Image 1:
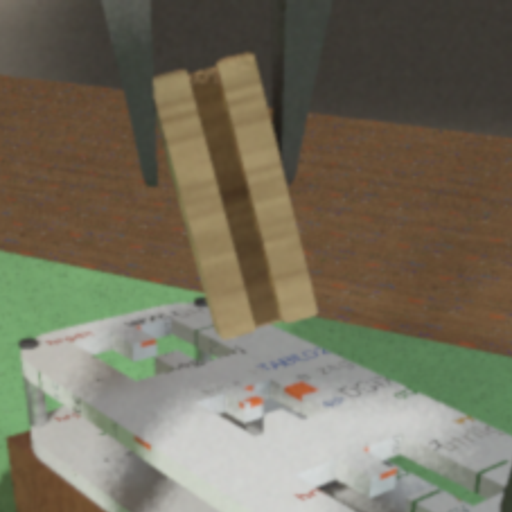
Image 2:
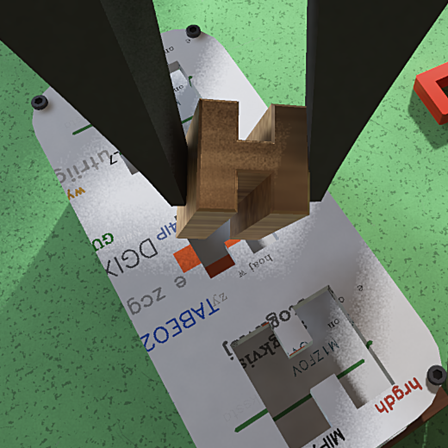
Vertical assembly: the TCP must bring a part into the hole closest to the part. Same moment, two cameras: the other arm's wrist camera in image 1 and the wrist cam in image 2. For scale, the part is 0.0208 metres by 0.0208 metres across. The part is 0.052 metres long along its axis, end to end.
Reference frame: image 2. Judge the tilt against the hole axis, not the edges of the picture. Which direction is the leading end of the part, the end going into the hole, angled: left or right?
left
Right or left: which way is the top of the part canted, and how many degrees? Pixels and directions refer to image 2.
Right, 9 degrees
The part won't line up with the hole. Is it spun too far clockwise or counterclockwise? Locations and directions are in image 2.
It's spun 30° too far clockwise.
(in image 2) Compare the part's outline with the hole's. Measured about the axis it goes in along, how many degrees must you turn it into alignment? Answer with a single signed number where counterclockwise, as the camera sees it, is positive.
+30 degrees
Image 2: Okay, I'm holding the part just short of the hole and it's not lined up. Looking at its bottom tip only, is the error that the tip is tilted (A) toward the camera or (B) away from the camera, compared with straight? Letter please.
B
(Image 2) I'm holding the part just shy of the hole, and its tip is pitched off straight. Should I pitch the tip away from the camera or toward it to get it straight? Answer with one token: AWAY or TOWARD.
TOWARD
